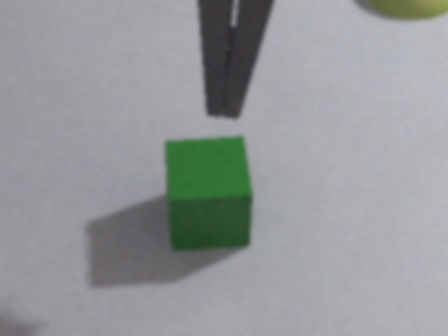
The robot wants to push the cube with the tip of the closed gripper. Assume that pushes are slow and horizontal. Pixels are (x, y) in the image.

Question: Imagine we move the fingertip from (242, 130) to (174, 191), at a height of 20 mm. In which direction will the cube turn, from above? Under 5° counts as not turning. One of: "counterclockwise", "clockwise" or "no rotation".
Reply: counterclockwise
